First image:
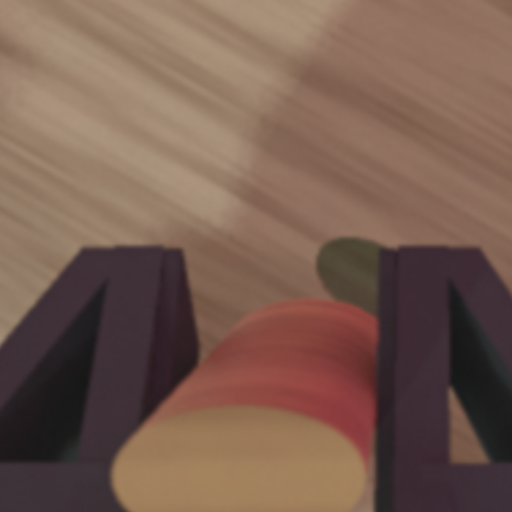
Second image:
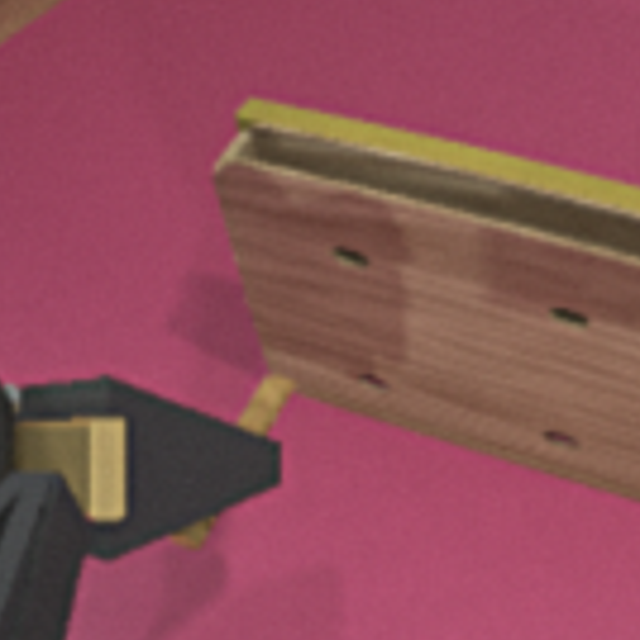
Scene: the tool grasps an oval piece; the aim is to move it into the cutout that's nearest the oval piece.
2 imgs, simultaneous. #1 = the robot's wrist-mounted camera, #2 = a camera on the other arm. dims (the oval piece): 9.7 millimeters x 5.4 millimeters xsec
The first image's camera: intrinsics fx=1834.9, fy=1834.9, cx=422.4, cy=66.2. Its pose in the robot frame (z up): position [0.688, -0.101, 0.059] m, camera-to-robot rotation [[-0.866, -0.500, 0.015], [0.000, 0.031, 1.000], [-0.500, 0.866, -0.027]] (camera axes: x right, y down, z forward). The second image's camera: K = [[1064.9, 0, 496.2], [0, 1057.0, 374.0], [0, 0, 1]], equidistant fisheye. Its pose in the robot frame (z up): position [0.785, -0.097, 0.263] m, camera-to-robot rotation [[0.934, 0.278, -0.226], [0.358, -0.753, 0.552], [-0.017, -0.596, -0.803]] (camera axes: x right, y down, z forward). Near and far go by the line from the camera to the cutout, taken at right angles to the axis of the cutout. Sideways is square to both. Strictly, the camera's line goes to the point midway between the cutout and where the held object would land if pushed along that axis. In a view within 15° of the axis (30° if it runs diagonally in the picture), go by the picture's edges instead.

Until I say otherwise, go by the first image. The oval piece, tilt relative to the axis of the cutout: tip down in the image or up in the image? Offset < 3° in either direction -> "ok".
ok

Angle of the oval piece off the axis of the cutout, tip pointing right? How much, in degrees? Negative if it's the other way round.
0.0

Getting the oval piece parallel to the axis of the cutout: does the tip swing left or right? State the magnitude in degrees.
0.0°

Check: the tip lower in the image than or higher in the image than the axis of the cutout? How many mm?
0.0 mm

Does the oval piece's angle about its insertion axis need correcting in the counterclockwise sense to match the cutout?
No.
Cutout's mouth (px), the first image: (373,282)
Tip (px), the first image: (308,342)
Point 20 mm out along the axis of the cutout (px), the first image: (366,306)
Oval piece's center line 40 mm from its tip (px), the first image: (246,461)
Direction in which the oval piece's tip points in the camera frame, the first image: [0.00, 0.03, 1.00]
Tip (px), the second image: (278,384)
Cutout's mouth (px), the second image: (349,257)
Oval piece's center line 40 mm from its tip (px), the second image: (191,529)
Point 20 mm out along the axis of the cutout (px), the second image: (313,316)
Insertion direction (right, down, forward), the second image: [0.36, -0.75, 0.55]
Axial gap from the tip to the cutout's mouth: 41.6 mm
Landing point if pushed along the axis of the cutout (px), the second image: (358,256)
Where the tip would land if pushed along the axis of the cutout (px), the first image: (339,283)
